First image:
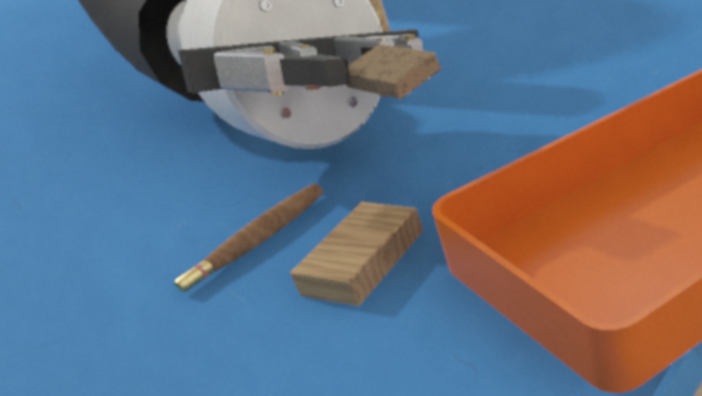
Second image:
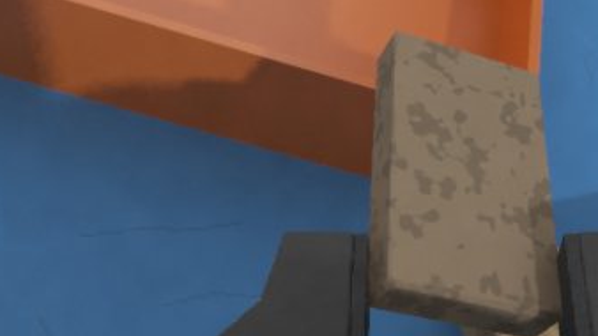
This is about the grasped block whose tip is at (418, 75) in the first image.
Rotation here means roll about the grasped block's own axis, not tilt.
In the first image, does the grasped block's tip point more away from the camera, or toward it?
Toward

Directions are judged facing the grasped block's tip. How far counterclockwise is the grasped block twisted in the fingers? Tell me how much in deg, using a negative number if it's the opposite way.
24

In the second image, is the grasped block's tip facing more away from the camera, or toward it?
Away
